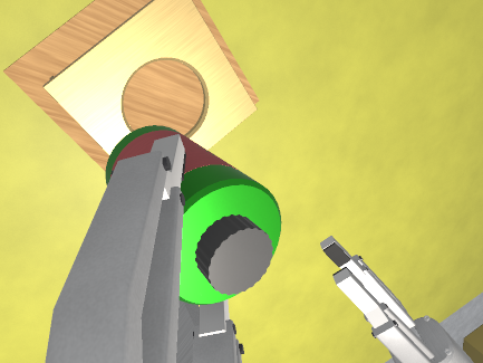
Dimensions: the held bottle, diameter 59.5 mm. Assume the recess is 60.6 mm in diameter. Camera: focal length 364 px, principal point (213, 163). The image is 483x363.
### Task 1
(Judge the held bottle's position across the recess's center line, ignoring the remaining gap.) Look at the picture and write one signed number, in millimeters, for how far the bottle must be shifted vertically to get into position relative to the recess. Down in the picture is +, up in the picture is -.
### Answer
-31.9 mm

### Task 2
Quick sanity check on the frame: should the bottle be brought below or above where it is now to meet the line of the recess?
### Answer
Above

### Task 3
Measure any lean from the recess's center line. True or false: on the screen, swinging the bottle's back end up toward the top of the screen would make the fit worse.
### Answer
True

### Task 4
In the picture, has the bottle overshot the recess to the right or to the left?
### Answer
It has overshot to the left.

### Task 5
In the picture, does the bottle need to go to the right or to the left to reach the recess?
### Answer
It needs to go to the right.

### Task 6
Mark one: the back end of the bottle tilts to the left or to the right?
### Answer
right

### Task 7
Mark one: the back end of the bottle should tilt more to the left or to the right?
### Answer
left
